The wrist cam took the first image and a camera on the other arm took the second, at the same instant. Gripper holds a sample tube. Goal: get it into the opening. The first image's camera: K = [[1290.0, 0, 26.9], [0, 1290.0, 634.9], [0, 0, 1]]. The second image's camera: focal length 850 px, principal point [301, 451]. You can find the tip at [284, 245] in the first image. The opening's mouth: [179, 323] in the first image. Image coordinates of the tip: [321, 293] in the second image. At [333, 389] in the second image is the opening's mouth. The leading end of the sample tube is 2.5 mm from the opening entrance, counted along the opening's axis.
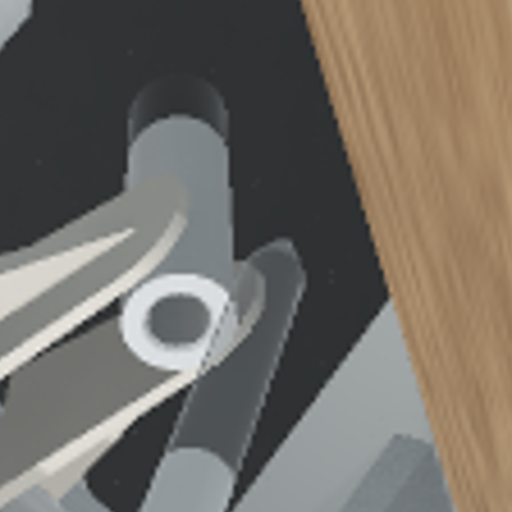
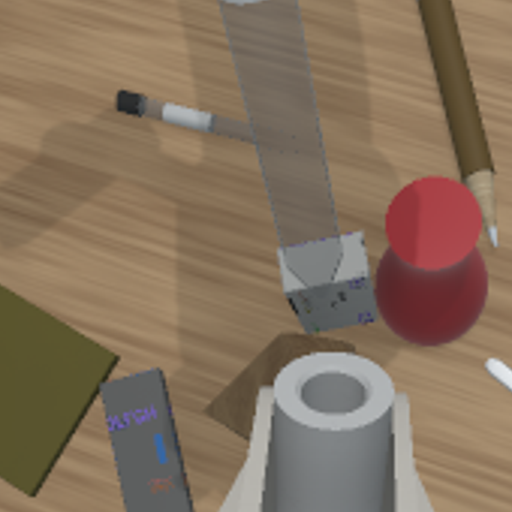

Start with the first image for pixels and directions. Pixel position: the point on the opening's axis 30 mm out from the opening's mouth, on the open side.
[180, 459]
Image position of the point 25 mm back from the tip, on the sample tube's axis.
[242, 354]
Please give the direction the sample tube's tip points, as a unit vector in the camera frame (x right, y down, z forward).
[0.33, -0.73, 0.60]
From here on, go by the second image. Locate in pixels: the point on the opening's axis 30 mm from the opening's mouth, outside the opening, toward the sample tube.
[342, 193]
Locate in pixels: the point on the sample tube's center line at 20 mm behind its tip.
[299, 190]
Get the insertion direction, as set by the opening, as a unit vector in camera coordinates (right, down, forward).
[-0.01, 0.71, 0.70]
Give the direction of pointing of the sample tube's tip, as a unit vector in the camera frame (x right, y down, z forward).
[0.17, 0.56, 0.81]
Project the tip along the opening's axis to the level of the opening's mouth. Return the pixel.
[321, 307]
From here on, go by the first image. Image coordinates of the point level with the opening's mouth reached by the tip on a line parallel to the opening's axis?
[283, 235]
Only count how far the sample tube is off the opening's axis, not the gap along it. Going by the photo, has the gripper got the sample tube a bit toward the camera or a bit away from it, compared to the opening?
A bit toward the camera, 13 mm.
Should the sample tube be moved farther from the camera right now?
Yes
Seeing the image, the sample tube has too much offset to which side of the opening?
The right
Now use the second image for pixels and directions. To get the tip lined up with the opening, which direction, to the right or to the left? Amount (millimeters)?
2 mm right
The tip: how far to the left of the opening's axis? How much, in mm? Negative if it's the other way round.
+2
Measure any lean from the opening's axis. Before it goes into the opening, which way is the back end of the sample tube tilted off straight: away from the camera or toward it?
The back end is tilted 11.7° toward the camera.
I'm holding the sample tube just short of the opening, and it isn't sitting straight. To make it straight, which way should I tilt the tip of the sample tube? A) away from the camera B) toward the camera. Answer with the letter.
B
